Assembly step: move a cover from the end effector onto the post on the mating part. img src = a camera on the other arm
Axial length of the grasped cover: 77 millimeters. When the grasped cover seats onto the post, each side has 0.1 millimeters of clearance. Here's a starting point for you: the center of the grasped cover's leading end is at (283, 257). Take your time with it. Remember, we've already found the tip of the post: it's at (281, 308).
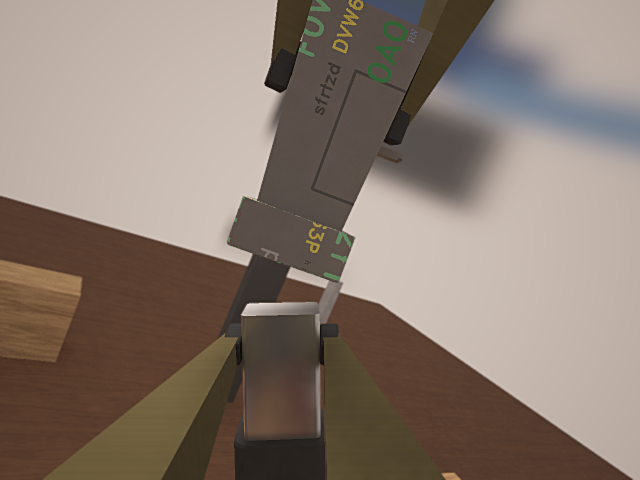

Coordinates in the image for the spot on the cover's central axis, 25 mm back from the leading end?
(310, 183)

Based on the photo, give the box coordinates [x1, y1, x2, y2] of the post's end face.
[240, 301, 319, 316]

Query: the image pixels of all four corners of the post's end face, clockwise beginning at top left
(247, 303), (317, 301), (319, 314), (240, 316)

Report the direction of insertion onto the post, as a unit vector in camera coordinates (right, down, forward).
[0.01, 1.00, 0.07]

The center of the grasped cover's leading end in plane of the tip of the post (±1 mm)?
no

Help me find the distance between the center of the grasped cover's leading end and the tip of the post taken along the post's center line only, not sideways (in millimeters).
16

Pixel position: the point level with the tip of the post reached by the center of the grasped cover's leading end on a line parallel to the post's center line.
(284, 305)

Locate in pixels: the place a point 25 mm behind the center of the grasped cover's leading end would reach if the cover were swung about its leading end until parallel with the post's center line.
(282, 178)

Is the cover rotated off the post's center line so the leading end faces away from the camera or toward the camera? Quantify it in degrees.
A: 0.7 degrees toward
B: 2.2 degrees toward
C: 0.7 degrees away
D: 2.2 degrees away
D

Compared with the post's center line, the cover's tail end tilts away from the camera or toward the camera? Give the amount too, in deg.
2.2 degrees toward

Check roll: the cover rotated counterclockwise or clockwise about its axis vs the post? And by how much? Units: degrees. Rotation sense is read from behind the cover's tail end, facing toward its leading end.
2.6 degrees counterclockwise

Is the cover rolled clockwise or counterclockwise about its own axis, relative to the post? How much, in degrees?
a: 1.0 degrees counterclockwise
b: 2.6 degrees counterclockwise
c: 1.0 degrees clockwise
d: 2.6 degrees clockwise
b

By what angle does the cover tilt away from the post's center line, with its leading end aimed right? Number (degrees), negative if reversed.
-20.8

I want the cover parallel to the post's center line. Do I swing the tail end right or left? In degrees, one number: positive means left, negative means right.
20.8

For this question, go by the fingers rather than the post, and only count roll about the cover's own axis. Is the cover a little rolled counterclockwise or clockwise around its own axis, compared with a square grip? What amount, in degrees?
13.6 degrees clockwise

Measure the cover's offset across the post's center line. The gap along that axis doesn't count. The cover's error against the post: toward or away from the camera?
Away

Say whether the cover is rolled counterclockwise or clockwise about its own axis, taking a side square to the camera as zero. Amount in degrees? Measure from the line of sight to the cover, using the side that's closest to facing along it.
2.9 degrees counterclockwise
